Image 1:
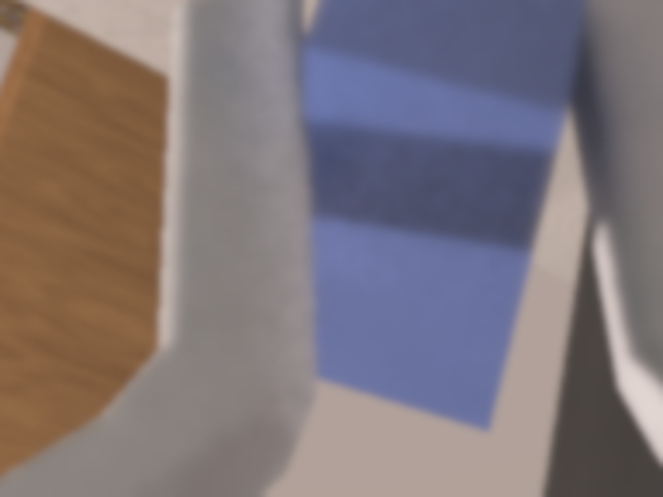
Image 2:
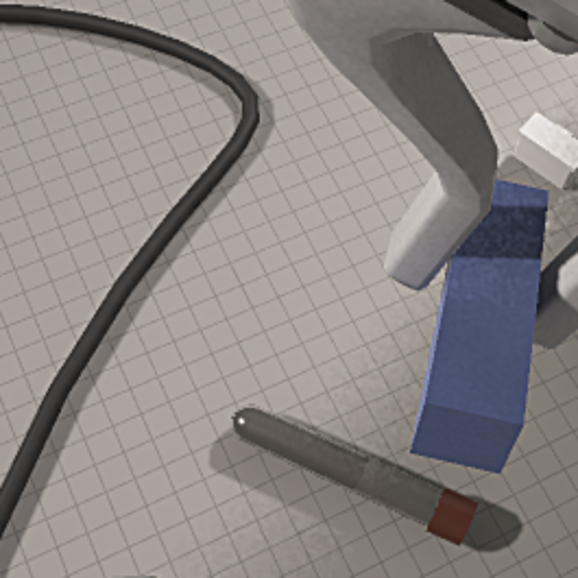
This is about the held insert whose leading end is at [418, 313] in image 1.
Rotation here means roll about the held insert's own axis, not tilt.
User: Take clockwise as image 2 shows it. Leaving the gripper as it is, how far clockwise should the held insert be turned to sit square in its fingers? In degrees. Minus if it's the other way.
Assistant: 18

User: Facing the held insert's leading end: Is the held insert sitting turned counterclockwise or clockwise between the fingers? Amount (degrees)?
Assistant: counterclockwise, 18°

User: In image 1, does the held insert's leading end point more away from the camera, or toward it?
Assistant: away

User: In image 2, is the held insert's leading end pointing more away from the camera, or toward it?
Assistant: toward

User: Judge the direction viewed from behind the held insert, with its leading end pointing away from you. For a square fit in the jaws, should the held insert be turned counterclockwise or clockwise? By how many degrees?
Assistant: counterclockwise, 18°

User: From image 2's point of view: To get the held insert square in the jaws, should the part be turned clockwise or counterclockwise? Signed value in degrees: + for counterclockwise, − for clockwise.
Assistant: -18
